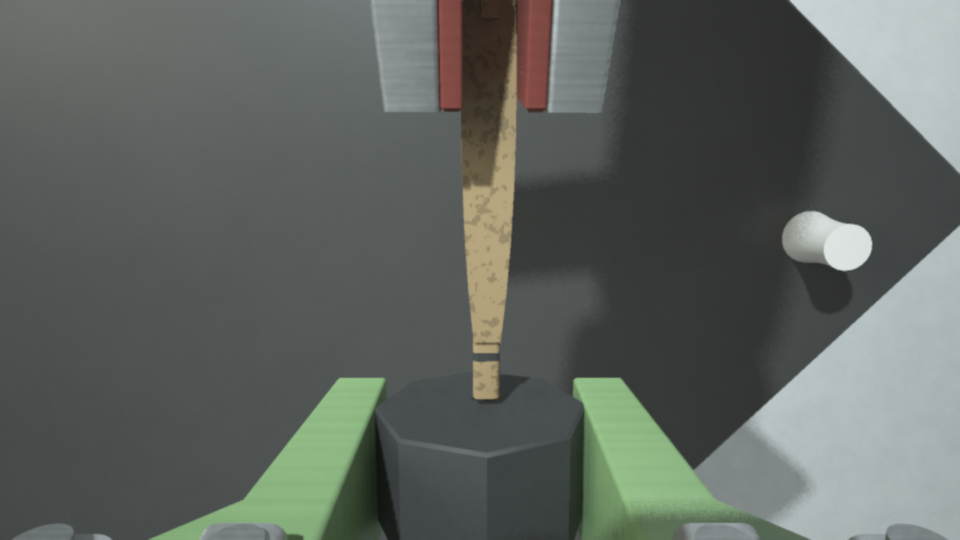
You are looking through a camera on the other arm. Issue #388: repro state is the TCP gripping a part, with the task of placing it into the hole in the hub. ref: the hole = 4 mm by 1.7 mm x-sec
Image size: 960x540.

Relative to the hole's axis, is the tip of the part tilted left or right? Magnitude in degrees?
0°
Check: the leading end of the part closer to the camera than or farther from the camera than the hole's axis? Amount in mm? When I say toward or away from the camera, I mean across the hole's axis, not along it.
Closer, 3 mm
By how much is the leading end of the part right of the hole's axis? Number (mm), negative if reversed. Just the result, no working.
0
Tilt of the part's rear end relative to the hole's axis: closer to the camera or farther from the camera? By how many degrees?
0°
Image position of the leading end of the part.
(486, 397)
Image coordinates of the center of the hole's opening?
(486, 397)
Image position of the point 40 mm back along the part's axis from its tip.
(487, 83)
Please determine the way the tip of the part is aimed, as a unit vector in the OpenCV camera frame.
[0.00, 0.99, 0.15]
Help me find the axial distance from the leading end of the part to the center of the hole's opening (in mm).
1 mm
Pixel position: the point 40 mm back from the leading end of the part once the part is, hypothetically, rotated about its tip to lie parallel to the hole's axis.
(486, 83)
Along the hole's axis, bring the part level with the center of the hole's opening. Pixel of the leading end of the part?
(486, 405)
